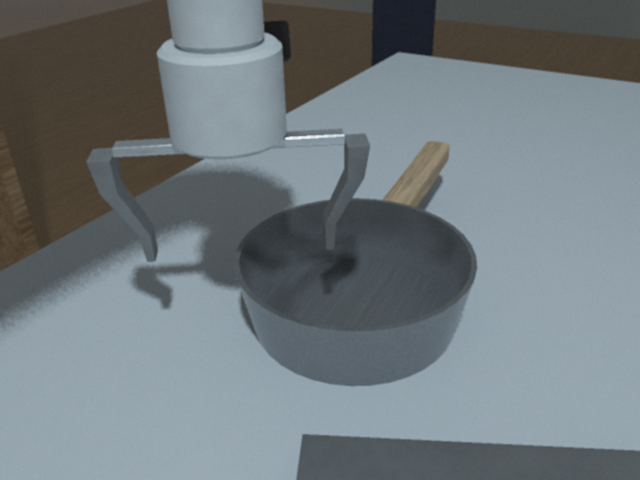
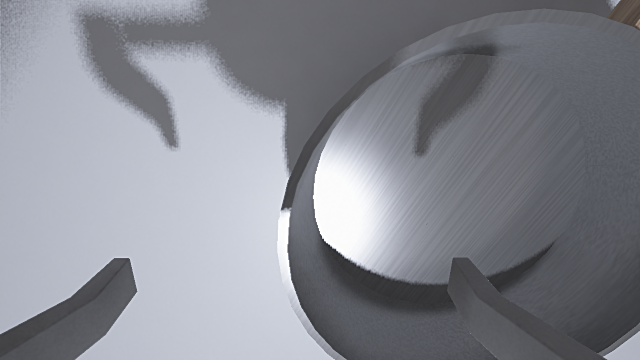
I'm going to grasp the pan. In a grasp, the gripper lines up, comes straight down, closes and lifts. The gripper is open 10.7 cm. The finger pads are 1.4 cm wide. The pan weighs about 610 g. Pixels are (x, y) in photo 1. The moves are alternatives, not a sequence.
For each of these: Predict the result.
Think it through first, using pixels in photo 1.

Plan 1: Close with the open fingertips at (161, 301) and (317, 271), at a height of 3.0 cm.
Way in: clear.
The fingers overlap it by 2.1 cm from their tips.
Width at the pads: 1.1 cm
Once gripped, the pads press on it about 15° from head-on.
Weight: about 610 g
Center of mass: (358, 286), 8.0 cm horizontally from the middle of where it's gripped
That's more twist than the pads can resist.
Answer: It swings in the fingers, since they grip too far from its center of mass.

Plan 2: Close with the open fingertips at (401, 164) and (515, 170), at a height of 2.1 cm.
Way in: clear.
The fingers overlap it by 2.6 cm from their tips.
They only catch its edge, so the first finger pushes it aside.
Answer: A finger catches its edge, and pushes it aside.
